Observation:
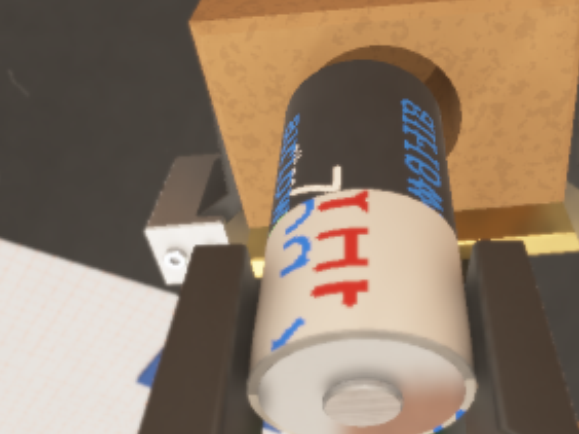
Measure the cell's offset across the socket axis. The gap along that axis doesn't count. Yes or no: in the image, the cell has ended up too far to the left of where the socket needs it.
Yes
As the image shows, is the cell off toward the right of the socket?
No
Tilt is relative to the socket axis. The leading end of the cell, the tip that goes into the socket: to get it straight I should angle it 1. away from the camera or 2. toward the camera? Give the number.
1
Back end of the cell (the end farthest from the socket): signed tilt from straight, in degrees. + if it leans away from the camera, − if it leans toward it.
6°
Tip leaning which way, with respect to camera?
Toward the camera.
